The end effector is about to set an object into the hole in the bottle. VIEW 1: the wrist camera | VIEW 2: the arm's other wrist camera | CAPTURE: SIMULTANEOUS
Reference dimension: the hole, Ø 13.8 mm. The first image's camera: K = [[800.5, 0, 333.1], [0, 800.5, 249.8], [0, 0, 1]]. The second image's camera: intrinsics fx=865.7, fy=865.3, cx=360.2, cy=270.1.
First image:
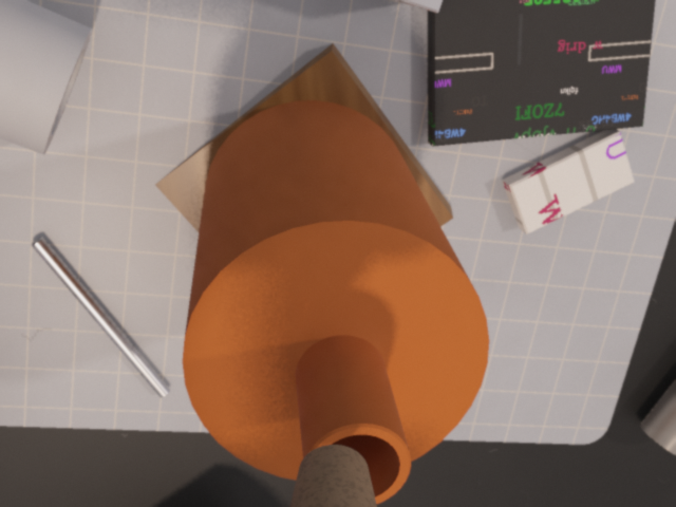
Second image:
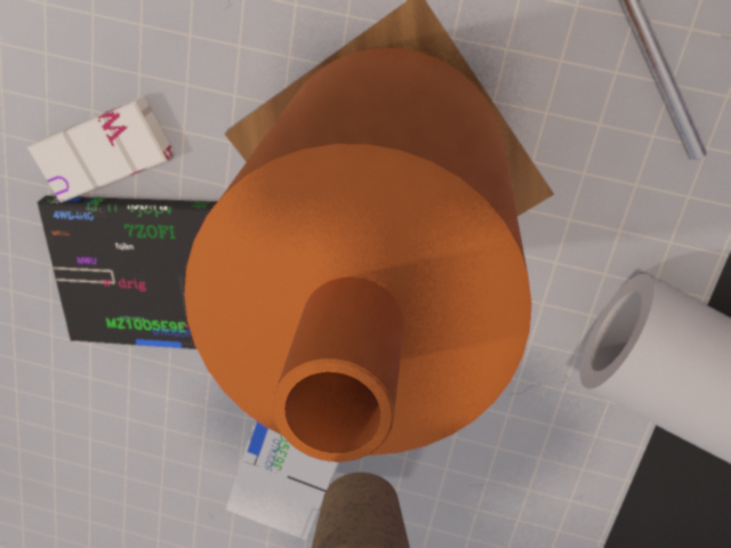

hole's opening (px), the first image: (358, 468)
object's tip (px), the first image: (333, 472)
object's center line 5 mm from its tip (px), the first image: (333, 496)
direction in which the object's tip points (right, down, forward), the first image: [0.00, -0.42, 0.91]
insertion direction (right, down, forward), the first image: [-0.10, -0.42, 0.90]
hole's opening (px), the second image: (332, 413)
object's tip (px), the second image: (360, 502)
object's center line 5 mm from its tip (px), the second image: (360, 528)
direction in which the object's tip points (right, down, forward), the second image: [0.00, -0.42, 0.91]
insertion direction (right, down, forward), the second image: [0.10, -0.41, 0.91]
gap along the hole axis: 0.0095 m
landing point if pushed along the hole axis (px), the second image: (367, 460)
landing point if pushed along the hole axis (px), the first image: (327, 432)
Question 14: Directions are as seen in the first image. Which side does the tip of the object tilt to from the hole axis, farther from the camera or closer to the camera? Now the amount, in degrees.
farther, 1.1°
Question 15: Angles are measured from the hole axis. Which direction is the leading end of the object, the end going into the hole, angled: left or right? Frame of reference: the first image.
right
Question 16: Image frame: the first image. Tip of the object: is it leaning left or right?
Right.
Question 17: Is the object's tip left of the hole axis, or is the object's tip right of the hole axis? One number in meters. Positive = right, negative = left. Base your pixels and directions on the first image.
-0.0038
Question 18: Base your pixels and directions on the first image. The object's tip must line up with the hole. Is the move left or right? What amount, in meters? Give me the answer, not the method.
right, 0.0038 m
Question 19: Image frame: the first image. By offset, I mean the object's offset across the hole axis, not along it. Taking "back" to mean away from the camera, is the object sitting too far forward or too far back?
too far forward
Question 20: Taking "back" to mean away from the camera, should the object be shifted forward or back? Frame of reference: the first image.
back
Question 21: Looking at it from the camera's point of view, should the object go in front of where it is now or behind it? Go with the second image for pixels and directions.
front
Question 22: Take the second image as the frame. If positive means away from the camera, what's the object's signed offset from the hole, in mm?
+6.8 mm
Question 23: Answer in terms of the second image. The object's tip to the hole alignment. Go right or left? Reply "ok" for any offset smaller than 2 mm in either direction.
left
